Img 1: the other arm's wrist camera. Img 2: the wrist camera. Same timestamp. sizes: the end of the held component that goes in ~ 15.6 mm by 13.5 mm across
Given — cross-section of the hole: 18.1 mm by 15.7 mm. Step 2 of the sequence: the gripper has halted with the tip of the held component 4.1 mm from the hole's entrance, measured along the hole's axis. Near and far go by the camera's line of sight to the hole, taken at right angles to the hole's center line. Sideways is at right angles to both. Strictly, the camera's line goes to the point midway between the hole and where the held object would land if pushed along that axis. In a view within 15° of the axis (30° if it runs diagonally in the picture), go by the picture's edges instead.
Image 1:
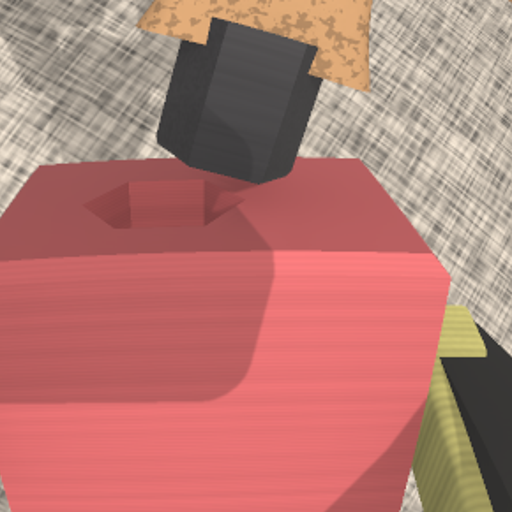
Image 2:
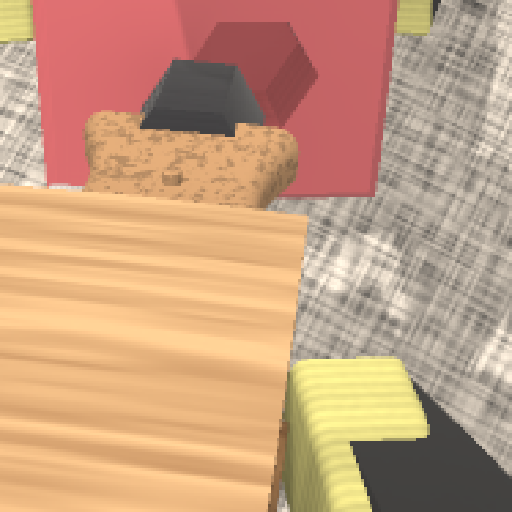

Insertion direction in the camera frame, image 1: [0.01, 0.78, 0.62]
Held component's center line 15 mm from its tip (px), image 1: (261, 32)
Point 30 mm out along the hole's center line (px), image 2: (300, 187)
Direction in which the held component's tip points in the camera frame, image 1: [-0.27, 0.76, 0.59]
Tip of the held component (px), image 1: (222, 159)
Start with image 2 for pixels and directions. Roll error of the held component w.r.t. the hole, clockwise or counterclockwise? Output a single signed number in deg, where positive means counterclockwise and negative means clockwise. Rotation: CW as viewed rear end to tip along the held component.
-0.8
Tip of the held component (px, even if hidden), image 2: (204, 107)
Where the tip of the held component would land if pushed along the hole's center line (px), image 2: (200, 94)
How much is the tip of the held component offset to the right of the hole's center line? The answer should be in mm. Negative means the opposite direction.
-7.1
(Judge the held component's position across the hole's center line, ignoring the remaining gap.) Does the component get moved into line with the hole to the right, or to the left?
right
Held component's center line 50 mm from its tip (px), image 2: (125, 342)
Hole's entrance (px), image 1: (163, 201)
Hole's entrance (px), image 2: (251, 76)
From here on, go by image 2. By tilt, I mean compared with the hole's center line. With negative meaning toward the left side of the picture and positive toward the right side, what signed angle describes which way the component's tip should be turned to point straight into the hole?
-14.9°
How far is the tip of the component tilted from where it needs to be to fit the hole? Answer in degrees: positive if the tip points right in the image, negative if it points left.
+14.9°
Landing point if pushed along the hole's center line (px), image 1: (222, 193)
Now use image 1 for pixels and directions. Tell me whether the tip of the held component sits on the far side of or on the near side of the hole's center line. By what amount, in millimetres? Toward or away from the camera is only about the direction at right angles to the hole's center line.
Far side, 2.4 mm
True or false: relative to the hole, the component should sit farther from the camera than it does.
False
